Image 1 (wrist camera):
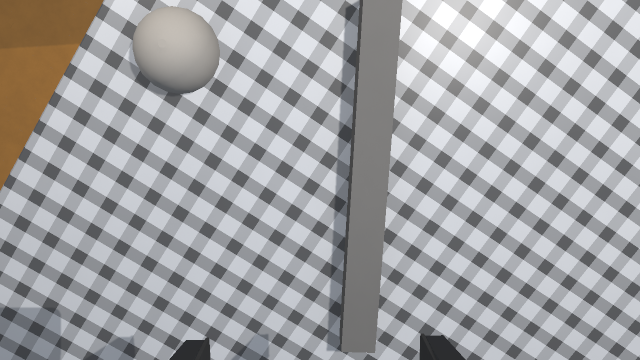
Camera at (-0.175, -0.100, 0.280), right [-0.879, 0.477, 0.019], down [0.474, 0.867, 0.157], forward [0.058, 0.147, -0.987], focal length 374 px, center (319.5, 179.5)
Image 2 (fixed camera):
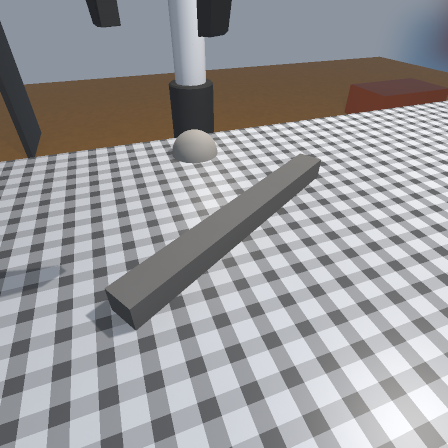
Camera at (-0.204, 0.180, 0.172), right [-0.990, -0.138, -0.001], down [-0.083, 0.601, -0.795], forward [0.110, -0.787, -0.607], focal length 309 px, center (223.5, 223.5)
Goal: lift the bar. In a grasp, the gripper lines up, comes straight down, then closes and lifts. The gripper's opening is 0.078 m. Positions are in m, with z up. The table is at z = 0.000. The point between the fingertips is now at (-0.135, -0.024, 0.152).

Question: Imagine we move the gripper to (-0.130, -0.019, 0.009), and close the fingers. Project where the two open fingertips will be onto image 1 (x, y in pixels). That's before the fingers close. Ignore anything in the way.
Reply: (260, 245) and (363, 244)

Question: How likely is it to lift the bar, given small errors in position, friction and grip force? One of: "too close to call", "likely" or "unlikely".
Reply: unlikely

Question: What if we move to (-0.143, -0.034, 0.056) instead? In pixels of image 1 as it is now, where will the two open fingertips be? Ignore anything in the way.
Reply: (256, 241) and (382, 239)

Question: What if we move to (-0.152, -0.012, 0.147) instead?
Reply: (269, 353) and (470, 349)

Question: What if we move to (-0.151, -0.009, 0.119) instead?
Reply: (278, 321) and (445, 317)

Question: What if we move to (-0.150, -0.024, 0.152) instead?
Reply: (246, 337) and (456, 333)
